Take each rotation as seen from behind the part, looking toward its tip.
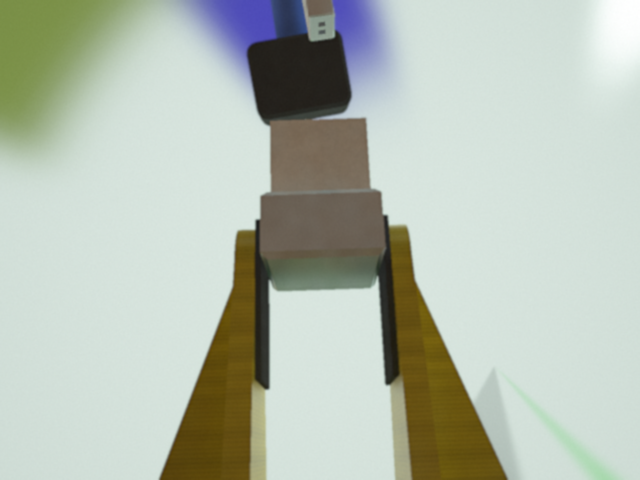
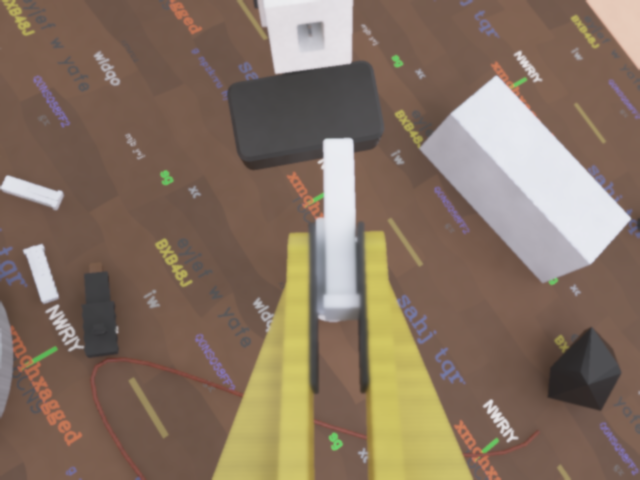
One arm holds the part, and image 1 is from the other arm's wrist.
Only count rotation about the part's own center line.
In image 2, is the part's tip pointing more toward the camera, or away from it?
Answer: away
